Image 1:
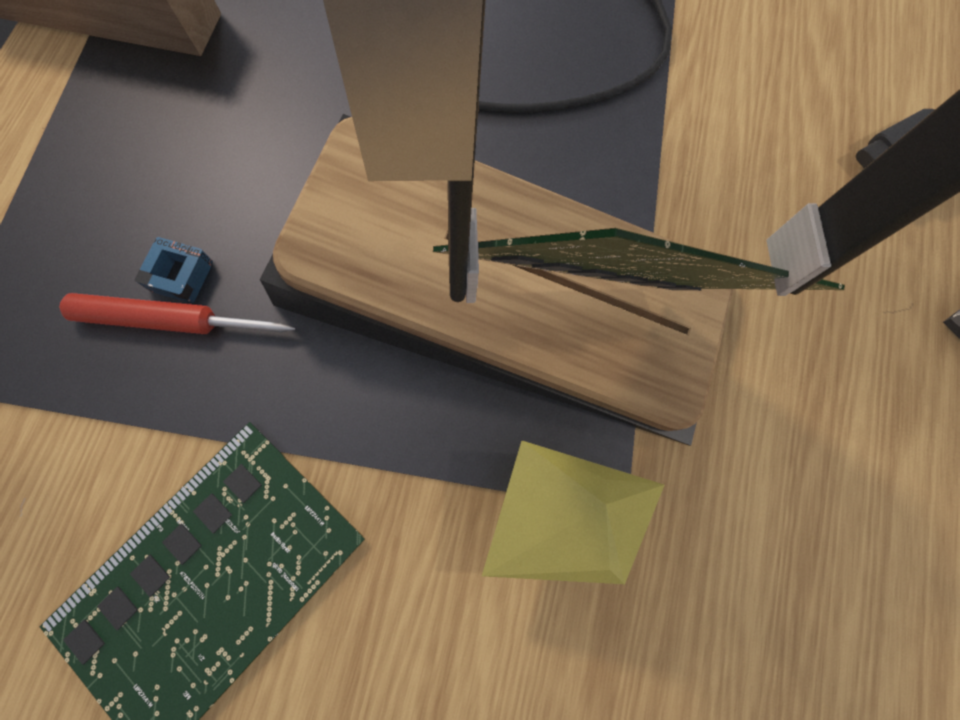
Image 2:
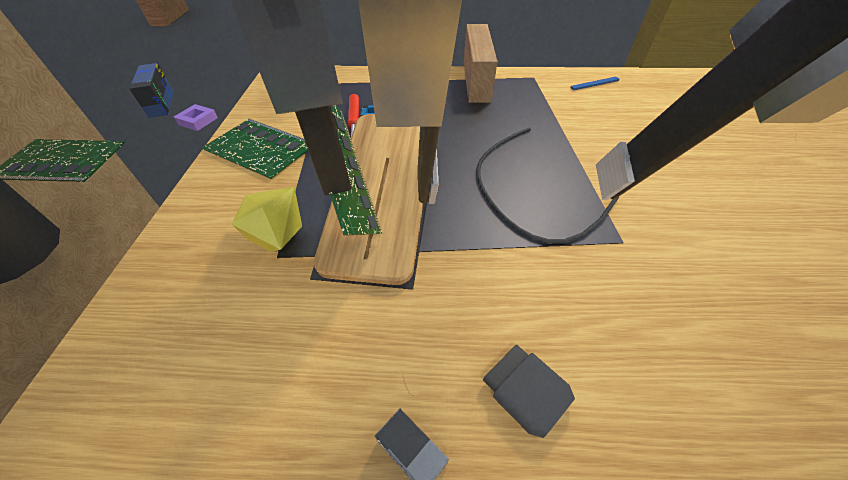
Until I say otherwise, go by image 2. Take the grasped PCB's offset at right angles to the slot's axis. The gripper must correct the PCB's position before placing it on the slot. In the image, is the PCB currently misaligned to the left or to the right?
To the left
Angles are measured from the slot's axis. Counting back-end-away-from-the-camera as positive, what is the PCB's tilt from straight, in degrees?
-28 degrees
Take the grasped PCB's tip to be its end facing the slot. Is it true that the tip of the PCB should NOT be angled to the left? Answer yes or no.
no
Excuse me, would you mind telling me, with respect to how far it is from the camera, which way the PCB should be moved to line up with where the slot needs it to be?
Nearer the camera
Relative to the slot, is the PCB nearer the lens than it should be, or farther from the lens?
Farther
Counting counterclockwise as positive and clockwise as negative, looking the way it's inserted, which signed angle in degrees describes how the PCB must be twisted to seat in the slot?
-22°
